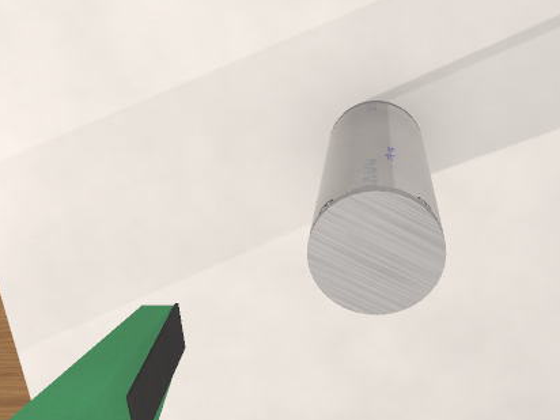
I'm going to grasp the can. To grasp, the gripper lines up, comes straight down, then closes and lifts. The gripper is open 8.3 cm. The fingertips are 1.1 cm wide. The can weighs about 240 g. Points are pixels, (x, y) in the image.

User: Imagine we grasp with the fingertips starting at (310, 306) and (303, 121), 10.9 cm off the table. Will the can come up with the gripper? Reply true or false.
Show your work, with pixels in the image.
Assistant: Way in: clear.
The fingers overlap it by 2.5 cm from their tips.
They meet a corner or a slope.
That's too steep for friction to hold.
Answer: false
